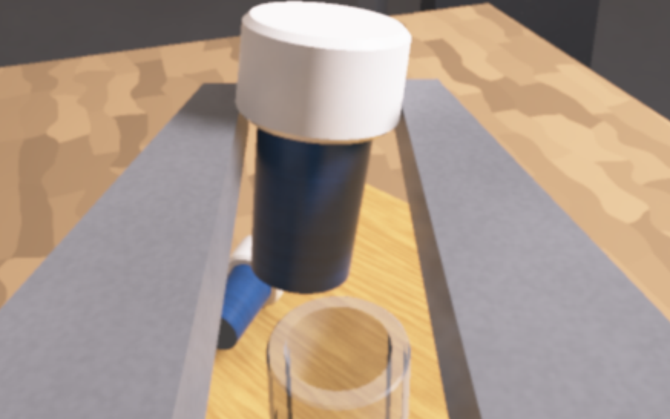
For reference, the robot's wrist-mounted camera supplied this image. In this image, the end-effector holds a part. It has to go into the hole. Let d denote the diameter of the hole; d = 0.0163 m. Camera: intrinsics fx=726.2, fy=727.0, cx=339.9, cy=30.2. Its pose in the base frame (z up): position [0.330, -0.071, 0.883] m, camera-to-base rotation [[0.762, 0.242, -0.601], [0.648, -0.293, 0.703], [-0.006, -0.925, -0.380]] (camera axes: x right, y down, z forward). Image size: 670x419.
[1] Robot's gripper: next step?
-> Swing the part's back end 7.1° left and 8.9° toward the camera, pivoting on its lower end. Shift the part 5 mm right and 1 mm toward the camera. Then slide it straight in.
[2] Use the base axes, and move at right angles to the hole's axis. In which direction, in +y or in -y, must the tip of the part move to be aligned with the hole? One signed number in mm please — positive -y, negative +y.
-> -3
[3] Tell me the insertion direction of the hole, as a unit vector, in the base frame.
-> [0.00, 0.00, -1.00]
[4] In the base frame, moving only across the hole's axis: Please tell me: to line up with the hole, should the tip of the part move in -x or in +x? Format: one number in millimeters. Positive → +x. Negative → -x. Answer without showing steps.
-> 5
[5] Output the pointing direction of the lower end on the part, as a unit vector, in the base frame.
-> [0.01, -0.20, -0.98]
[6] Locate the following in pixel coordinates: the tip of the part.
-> (300, 265)
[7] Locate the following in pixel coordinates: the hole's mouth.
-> (338, 346)
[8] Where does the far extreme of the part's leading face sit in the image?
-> (300, 239)
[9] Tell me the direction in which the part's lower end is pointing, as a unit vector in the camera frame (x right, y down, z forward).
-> [-0.11, 0.97, 0.23]
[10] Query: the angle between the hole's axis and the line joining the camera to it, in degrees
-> 44.2°
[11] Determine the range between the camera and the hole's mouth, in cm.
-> 12.0 cm
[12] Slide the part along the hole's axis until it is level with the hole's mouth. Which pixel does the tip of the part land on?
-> (302, 340)
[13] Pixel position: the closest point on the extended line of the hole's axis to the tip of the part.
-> (337, 270)
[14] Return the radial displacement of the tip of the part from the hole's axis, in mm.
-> 6 mm
